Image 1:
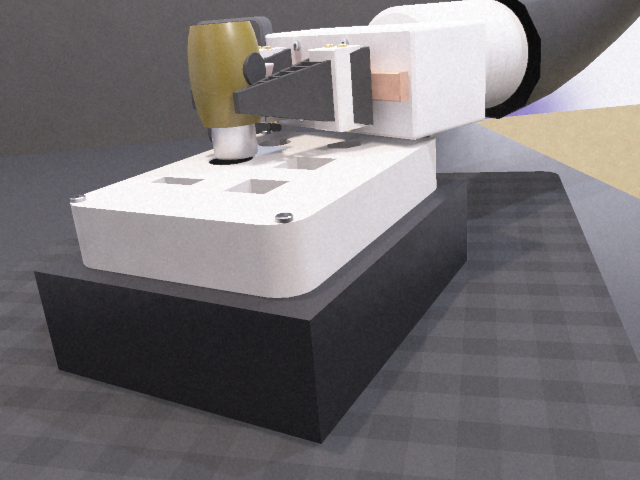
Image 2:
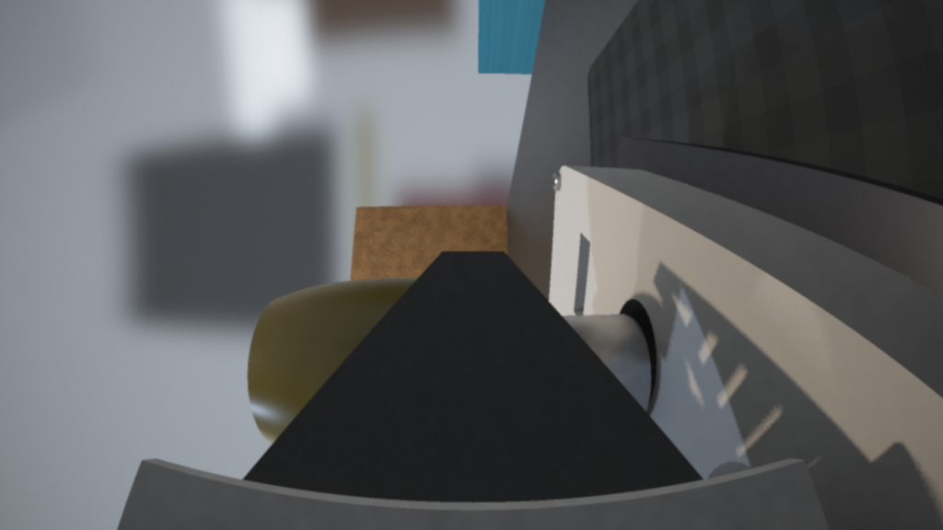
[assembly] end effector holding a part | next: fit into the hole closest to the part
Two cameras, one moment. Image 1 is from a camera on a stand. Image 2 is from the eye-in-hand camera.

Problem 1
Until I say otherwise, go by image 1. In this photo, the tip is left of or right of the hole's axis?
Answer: right

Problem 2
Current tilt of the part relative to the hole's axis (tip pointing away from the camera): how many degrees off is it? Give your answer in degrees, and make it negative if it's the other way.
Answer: 0

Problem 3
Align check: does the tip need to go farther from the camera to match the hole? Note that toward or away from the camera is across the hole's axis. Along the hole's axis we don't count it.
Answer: no
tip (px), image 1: (236, 155)
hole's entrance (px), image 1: (231, 159)
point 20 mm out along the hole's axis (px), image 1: (225, 114)
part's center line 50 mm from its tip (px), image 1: (221, 36)
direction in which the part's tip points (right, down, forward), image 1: [0.08, 0.94, 0.34]
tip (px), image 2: (627, 374)
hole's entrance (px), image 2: (632, 358)
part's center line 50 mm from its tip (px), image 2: (311, 373)
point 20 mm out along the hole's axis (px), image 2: (511, 362)
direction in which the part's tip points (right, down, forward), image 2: [1.00, 0.00, 0.00]
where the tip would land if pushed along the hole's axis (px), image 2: (636, 373)
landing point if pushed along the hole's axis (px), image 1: (236, 158)
